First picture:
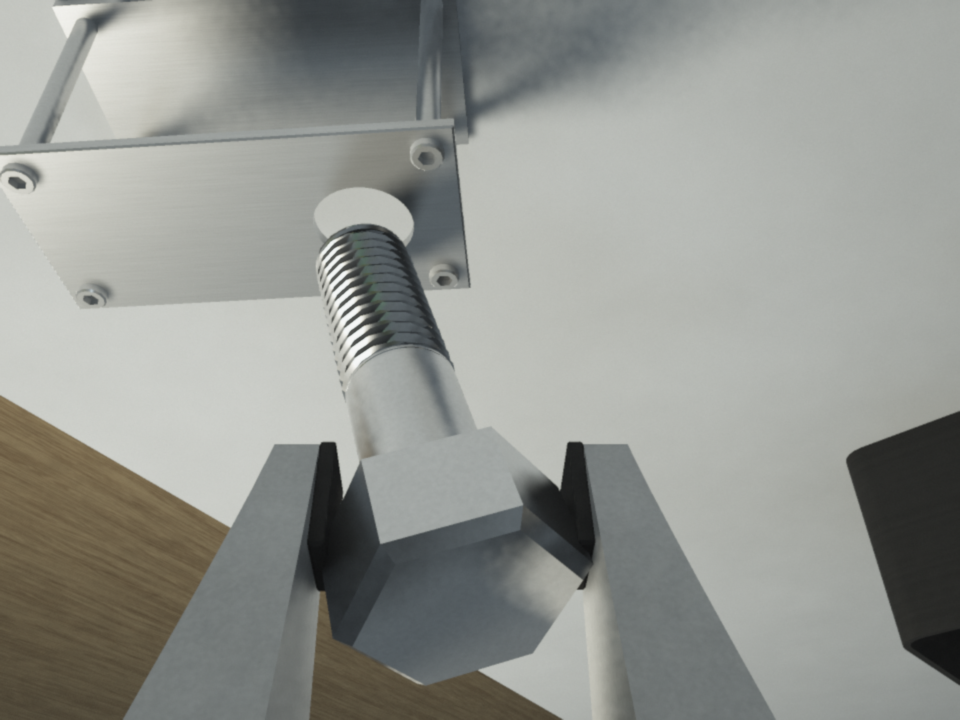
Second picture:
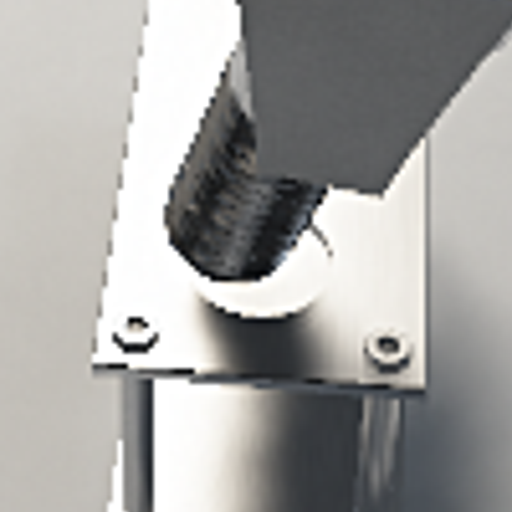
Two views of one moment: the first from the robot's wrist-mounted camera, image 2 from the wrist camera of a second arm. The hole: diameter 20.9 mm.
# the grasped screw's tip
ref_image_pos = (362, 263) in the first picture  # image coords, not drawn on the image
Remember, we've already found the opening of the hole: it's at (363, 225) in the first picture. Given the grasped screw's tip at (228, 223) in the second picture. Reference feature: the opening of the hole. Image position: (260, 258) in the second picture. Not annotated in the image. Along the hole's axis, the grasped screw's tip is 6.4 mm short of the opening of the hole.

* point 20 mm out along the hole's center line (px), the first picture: (357, 297)
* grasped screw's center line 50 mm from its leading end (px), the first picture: (410, 418)
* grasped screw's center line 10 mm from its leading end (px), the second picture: (244, 192)
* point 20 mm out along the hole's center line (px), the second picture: (263, 162)
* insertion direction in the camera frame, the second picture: [0.01, 0.76, 0.65]
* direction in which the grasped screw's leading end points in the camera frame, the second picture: [-0.19, 0.53, 0.83]
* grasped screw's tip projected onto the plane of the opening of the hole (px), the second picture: (228, 253)
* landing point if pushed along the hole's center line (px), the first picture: (364, 241)
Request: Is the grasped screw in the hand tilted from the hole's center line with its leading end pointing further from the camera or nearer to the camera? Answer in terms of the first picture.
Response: further
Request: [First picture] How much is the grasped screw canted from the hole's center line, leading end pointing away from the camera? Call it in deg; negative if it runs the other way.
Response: 17
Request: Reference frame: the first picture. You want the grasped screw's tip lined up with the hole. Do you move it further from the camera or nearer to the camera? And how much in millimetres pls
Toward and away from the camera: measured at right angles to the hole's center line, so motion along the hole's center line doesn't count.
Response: nearer, 5 mm
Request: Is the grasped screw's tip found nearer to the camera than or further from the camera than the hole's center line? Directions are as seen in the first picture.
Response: further
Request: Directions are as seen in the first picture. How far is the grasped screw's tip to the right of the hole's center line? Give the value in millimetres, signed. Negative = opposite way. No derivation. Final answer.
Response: 0
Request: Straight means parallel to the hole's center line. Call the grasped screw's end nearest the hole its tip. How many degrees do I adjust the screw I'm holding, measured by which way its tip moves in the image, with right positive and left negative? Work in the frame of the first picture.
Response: 11°
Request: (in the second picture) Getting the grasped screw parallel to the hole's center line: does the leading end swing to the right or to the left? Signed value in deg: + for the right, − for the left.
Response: 13
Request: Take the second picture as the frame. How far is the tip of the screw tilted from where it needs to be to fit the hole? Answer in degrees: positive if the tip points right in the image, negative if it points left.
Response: -13°
